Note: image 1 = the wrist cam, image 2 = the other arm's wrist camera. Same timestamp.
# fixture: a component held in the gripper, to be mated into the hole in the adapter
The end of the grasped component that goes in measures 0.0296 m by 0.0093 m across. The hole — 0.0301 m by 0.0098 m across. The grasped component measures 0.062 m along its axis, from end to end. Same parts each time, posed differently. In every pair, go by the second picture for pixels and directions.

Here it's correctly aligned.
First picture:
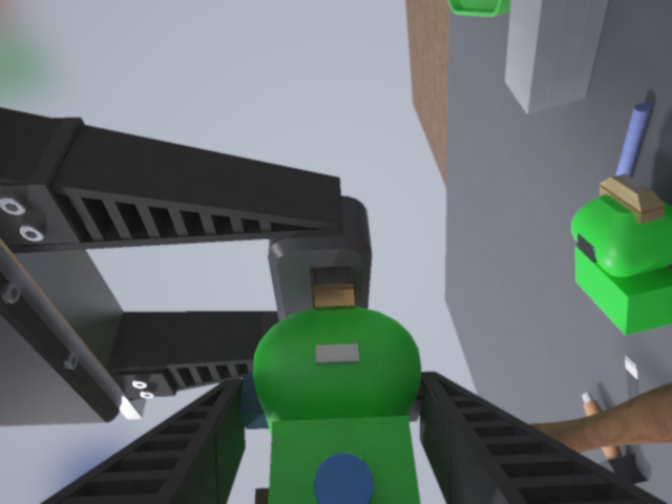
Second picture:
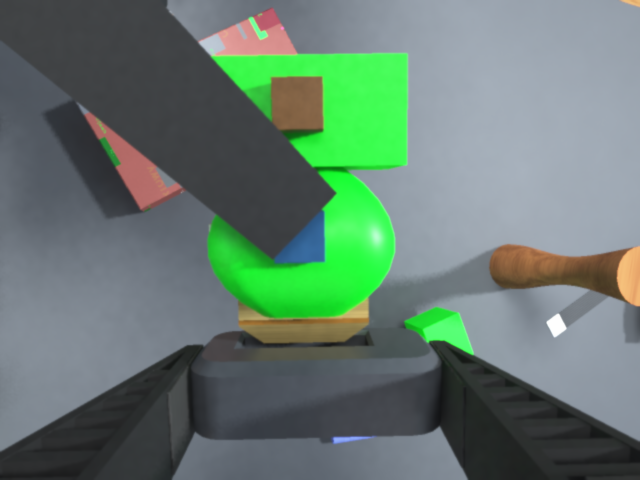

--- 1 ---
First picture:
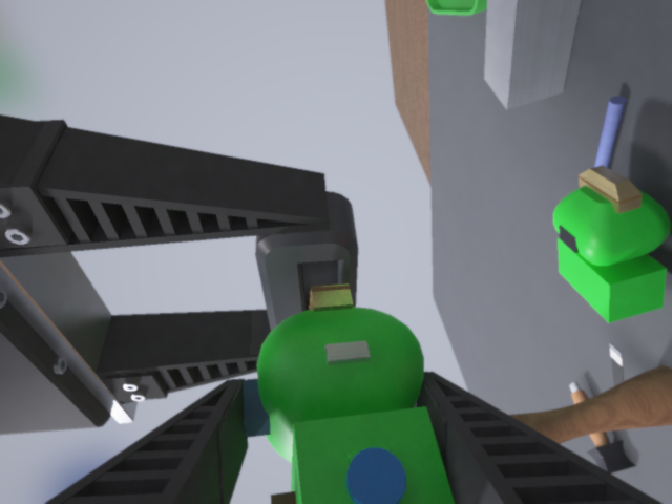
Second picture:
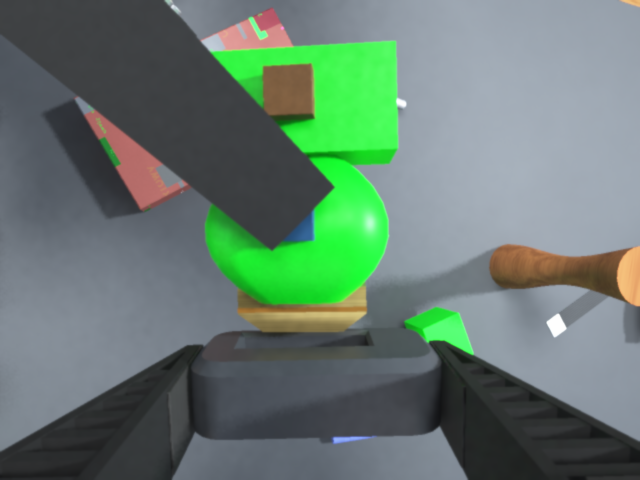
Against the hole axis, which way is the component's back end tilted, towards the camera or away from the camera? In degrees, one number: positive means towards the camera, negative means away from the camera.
-4
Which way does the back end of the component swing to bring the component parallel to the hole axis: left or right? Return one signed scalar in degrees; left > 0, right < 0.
0
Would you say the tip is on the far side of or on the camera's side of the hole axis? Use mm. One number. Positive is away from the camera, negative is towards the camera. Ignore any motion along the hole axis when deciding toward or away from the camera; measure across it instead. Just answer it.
0.2
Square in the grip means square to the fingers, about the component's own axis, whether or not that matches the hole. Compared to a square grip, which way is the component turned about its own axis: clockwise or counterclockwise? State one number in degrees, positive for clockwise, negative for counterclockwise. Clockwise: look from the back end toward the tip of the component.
5
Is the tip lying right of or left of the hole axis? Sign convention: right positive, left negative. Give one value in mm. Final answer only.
0.0
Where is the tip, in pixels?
(304, 329)
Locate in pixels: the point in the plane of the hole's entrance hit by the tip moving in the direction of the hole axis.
(304, 338)
